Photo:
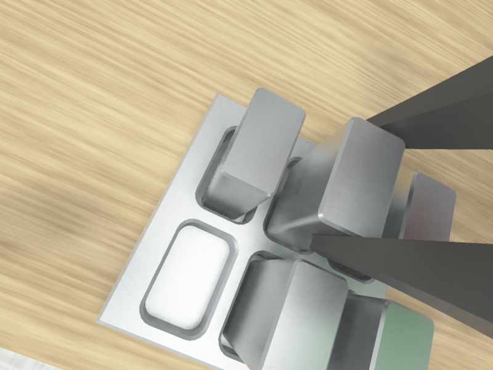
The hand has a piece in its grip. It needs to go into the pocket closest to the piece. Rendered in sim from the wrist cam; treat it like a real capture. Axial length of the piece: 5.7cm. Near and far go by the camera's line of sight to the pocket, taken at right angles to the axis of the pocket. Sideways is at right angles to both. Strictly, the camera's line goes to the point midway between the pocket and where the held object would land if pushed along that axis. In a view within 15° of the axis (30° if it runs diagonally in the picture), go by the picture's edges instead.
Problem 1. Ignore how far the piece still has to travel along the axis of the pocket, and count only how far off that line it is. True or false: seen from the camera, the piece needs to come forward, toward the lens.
False
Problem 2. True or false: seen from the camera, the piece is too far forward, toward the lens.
True
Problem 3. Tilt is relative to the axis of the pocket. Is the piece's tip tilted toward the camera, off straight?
No.
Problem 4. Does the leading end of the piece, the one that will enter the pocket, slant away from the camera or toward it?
away
